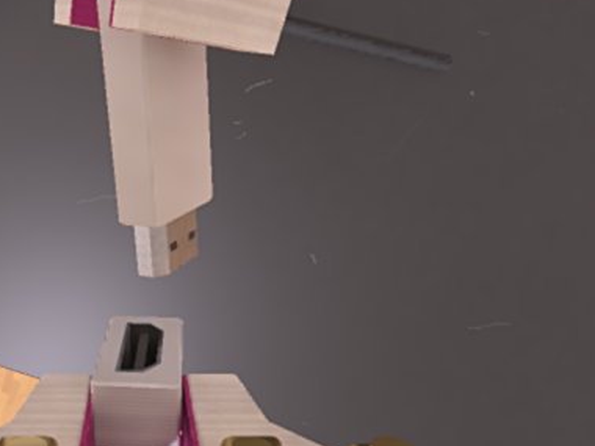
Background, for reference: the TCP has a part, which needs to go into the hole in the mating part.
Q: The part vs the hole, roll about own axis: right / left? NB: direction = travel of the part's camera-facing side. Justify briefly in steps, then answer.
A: Across its leading end, its midline runs from (161, 262) to (184, 265)
Matched to the hole, that would run from (159, 264) to (186, 263)
So it's rolled about 28° left
So: left

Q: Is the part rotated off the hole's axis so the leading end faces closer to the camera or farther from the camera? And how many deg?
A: farther, 1 degree

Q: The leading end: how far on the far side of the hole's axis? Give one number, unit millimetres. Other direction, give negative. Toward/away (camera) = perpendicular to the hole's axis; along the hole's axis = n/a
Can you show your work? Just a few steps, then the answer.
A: Leading end at (172, 263), hole at (141, 345)
Gap along the axis ≈ 8.7 mm
Pushed straight in, it lands at (171, 311)
Its miss has a component of 34.6 px farther from the camera
Scale that way ≈ 2.72 px/mm
Offset = 34.6 / 2.72 = 12.7 mm
So: 12.7
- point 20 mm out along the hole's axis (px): (141, 216)
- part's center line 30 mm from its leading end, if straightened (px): (175, 74)
